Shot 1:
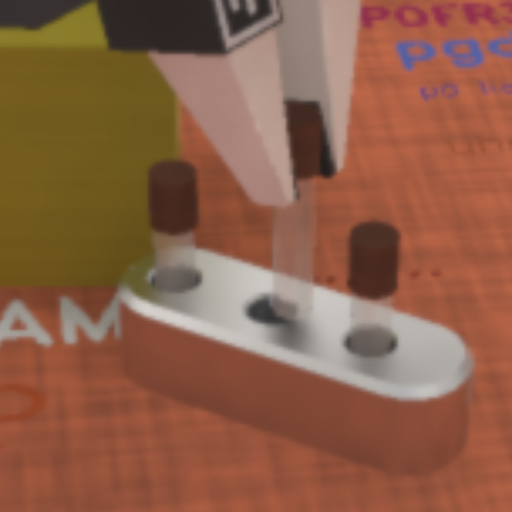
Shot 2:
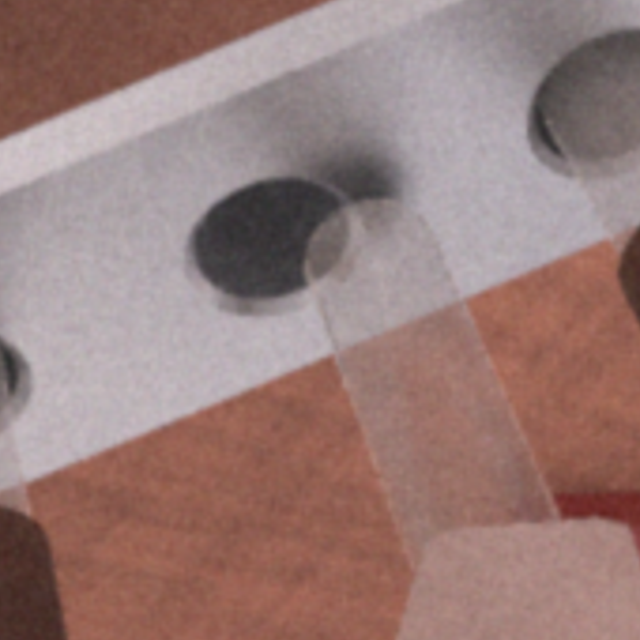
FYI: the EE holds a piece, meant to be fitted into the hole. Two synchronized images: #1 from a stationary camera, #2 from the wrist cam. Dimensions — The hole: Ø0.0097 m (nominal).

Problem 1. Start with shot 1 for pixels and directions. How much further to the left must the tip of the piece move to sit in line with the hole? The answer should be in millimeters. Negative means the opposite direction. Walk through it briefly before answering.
Tip at (292, 309), hole at (270, 308)
Gap along the axis ≈ 2.1 mm
Pushed straight in, it lands at (291, 317)
Its miss has a component of 21.1 px to the right
Scale that way ≈ 5.0 px/mm
Offset = 21.1 / 5.0 = 4.2 mm
=> +4.2
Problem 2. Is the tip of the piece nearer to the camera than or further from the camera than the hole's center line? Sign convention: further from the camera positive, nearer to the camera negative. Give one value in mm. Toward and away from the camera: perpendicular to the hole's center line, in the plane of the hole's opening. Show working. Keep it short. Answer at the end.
Shot 1: tip at (292, 309), hole at (270, 308)
Shot 2: tip at (366, 246), hole at (275, 249)
Let g be the gap along the axis, d the offset away from shot 1's camera, and s the offset to the right in shot 1
s ≈ 4.2 mm
In shot 1 it looks -0.1 mm out along the axis: 0.82 g + 0.57 d = -0.1
In shot 2 it looks 1.6 mm out along the axis: 0.69 g - 0.6 d - 0.4 s = 1.6
Solving: g = 2.0 mm, d = -3.1 mm
=> -3.1
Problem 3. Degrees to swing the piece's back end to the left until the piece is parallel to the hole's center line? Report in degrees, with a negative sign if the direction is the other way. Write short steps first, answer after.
Tip at (292, 309)
30 mm back along its center line: (294, 180)
If it were straight, that would be at (294, 180)
The difference has a component of 0.0 px to the right
At about 5.25 px/mm, that's 0.0 / 5.25 = 0.0 mm
Its back end leans asin(0.0 / 30) = 0° that way
=> 0
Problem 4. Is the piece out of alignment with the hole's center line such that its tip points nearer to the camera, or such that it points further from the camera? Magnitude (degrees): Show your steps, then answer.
Tip at (292, 309)
30 mm back along its center line: (294, 180)
If it were straight, that would be at (294, 180)
The difference has a component of 0.0 px nearer to the camera
At about 2.73 px/mm, that's 0.0 / 2.73 = 0.0 mm
Its back end leans asin(0.0 / 30) = 0° that way
=> 0°
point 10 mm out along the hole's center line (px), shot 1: (271, 267)
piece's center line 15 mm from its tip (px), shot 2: (438, 426)
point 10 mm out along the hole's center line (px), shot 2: (315, 364)
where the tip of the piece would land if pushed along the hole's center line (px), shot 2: (357, 224)
